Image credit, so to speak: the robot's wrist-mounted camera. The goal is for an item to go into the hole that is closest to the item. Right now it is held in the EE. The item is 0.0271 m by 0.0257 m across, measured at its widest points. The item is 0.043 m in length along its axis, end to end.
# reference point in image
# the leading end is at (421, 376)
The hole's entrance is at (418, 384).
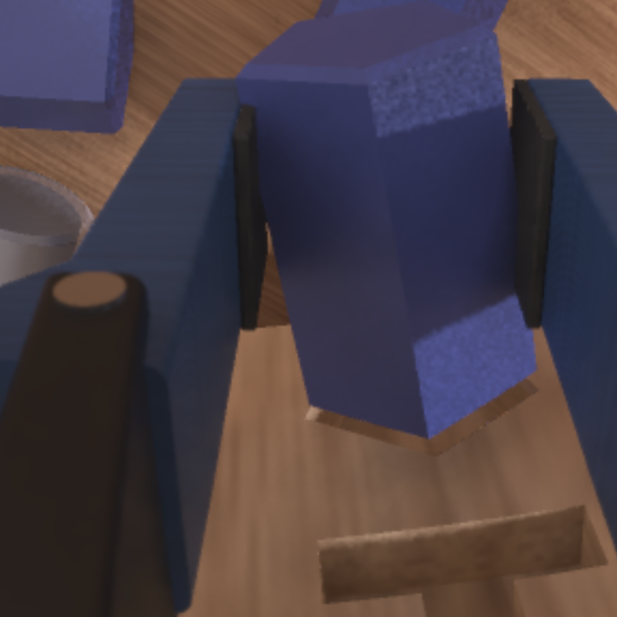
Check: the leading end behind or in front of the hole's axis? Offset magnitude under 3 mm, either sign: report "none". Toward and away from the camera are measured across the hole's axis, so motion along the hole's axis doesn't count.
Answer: in front
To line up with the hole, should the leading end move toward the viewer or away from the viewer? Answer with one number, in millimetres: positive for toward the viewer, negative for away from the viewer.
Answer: -11.8
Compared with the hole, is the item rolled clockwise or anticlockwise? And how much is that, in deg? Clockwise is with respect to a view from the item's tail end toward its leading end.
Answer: clockwise, 4.2°
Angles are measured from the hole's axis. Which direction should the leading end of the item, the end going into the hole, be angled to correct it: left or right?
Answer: left
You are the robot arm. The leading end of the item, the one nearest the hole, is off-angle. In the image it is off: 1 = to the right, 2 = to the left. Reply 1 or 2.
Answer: 1
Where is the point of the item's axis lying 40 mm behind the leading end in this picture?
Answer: (367, 62)
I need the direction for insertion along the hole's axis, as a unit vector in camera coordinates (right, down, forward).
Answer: [0.08, 0.93, 0.36]
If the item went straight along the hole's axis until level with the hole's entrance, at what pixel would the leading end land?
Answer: (425, 435)
